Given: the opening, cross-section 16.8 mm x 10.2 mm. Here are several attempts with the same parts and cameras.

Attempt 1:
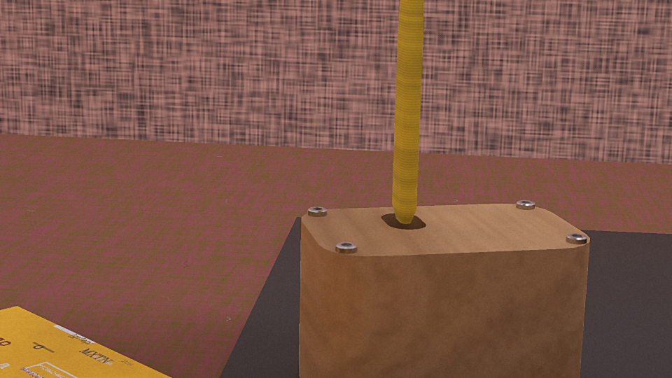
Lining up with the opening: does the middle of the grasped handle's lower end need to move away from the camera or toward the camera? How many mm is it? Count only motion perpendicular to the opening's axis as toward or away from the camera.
0 mm
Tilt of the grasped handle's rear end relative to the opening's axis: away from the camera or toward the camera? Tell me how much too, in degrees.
0.0°
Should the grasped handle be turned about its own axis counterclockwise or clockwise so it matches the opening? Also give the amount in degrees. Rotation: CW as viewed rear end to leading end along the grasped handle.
0.0°
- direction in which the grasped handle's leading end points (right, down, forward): [-0.02, 0.97, 0.23]

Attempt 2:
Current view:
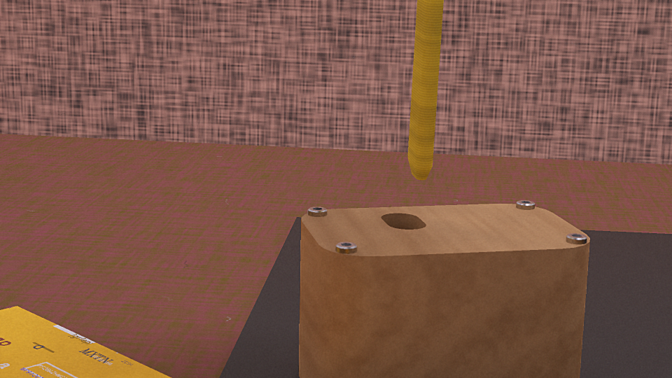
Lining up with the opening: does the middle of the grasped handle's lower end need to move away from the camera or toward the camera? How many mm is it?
toward, 1 mm
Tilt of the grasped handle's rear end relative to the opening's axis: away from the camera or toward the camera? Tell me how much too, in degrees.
toward, 5.0°
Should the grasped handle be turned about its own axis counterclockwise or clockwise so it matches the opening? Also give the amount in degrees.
counterclockwise, 0.2°
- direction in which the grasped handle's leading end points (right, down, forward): [-0.04, 0.95, 0.31]
